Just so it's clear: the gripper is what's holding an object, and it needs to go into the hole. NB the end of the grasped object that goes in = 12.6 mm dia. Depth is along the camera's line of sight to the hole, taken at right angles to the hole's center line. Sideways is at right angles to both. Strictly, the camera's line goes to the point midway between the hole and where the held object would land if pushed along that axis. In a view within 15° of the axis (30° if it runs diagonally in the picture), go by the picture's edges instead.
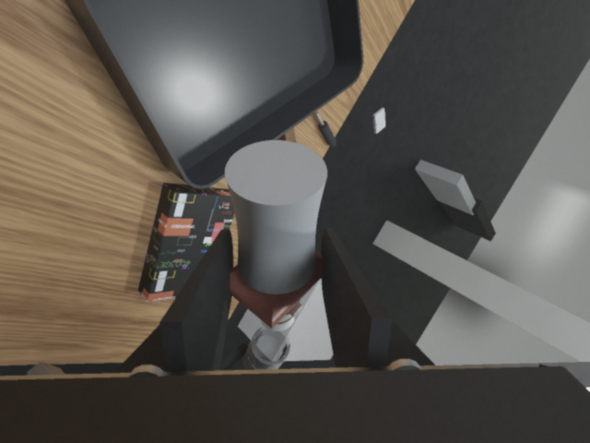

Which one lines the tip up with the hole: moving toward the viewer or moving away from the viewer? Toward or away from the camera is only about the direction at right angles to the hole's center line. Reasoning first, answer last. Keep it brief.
Tip at [277, 315], hole at [270, 344]
Gap along the axis ≈ 21.4 mm
Pushed straight in, it lands at [266, 336]
Its miss has a component of 4.8 px away from the viewer
Scale that way ≈ 2.5 px/mm
Offset = 4.8 / 2.5 = 1.9 mm
=> Toward
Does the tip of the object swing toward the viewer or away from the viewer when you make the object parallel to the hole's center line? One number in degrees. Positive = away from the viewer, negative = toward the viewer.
0
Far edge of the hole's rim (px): [278, 330]
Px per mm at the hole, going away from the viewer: 2.5
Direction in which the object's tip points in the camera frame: [-0.03, 0.68, 0.73]
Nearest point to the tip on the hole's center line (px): [282, 324]
